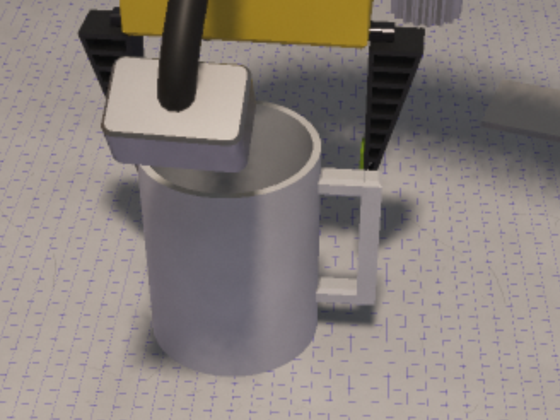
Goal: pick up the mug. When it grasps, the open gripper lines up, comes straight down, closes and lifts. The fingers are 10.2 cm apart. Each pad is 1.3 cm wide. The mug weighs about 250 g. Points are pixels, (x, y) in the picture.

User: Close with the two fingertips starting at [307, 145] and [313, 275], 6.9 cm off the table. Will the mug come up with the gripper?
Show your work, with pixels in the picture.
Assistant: Way in: clear.
The fingers overlap it by 3.3 cm from their tips.
Width at the pads: 5.4 cm
Once gripped, the pads press on it head-on.
Weight: about 250 g
Center of mass: [245, 250], 3.0 cm horizontally from the middle of where it's gripped
The pads can hold that.
Answer: Yes
